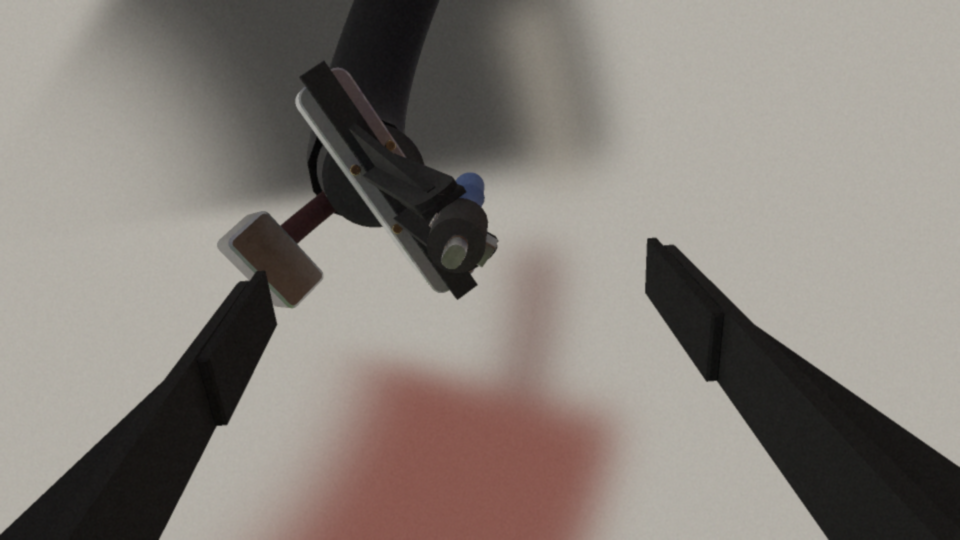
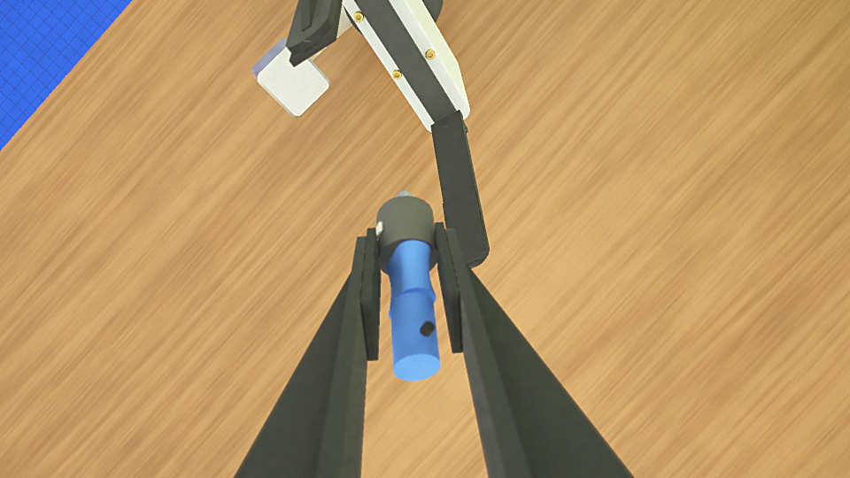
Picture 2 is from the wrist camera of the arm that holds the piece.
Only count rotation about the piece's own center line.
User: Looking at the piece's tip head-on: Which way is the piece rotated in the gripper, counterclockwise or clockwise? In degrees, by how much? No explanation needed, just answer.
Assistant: Counterclockwise, 26°

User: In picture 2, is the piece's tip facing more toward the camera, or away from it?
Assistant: Away

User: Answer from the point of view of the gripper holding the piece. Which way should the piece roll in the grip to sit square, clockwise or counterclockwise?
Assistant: Counterclockwise

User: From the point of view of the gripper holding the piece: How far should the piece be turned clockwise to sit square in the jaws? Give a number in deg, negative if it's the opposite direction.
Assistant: -26
